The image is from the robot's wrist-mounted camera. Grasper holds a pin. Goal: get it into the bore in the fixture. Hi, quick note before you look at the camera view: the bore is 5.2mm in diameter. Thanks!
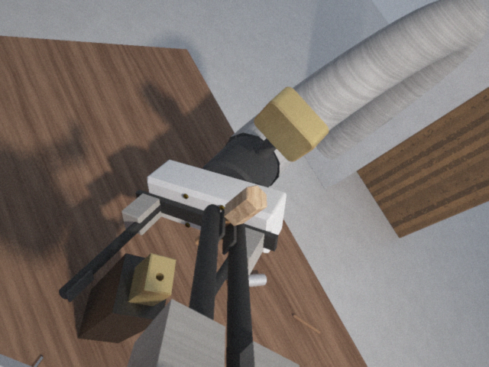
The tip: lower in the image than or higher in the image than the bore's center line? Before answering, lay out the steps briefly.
Tip at (198, 241), bore at (160, 276)
Gap along the axis ≈ 52.5 mm
Pushed straight in, it lands at (160, 270)
Its miss has a component of 6.4 px toward the top of the picture
Scale that way ≈ 1.53 px/mm
Offset = 6.4 / 1.53 = 4.2 mm
Final answer: Higher
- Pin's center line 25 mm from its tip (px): (221, 223)
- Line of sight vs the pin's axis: 35°
